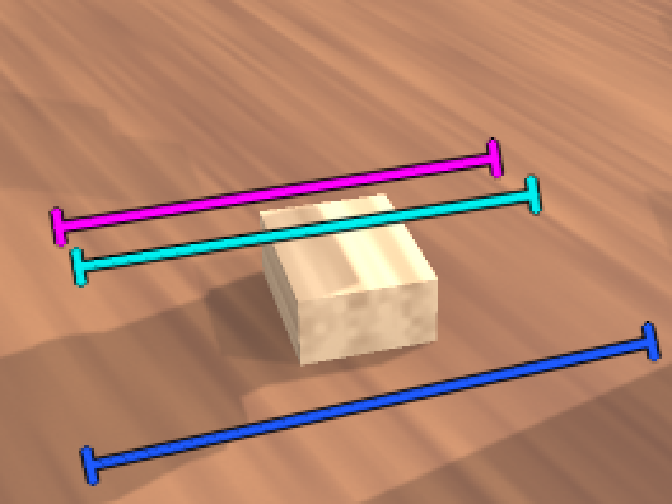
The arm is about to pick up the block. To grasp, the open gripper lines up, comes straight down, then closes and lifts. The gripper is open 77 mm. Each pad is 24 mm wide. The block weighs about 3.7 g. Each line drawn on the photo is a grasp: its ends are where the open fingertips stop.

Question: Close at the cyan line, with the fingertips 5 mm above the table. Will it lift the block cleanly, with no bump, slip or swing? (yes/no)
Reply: yes
